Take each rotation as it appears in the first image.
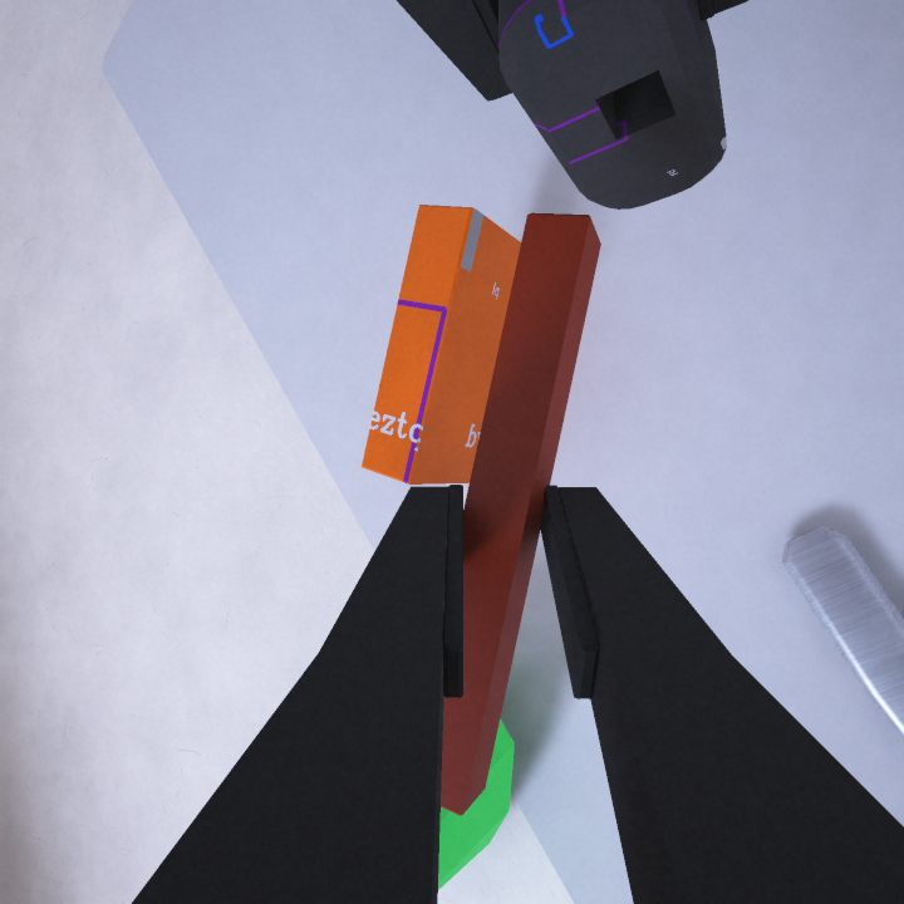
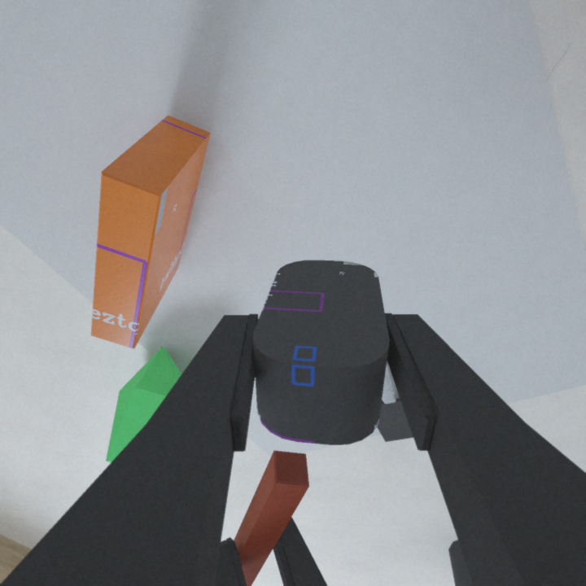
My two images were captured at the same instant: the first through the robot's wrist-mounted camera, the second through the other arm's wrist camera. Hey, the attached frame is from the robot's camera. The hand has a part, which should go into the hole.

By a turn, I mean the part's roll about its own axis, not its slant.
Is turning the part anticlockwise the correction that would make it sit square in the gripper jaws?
No
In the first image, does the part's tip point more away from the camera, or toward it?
Away
